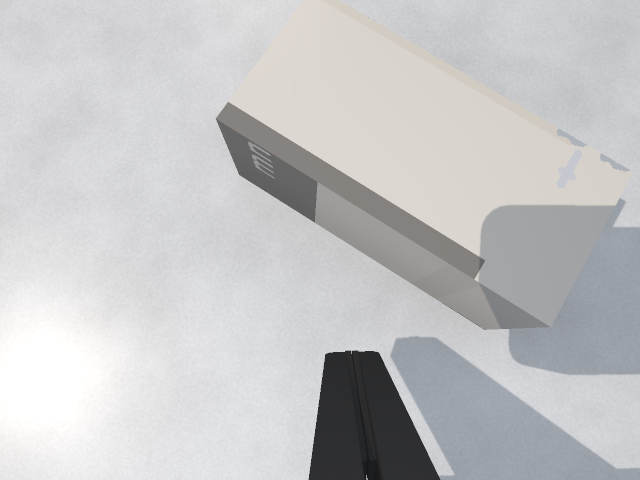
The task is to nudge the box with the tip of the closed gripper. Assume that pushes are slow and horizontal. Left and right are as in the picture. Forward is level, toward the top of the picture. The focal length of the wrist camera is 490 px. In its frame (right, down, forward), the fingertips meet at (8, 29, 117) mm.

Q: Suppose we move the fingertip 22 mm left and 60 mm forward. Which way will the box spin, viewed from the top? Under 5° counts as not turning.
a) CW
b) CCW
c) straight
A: a

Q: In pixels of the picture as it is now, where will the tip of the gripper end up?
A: (265, 122)

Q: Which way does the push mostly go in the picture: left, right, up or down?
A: up

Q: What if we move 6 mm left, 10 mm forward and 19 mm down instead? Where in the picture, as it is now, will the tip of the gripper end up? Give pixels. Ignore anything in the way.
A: (322, 321)

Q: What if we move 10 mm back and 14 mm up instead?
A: (358, 415)

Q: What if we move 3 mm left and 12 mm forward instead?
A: (336, 310)

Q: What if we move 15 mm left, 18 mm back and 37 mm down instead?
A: (293, 413)

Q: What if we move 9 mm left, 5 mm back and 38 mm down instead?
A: (311, 371)

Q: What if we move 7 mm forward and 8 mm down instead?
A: (348, 330)
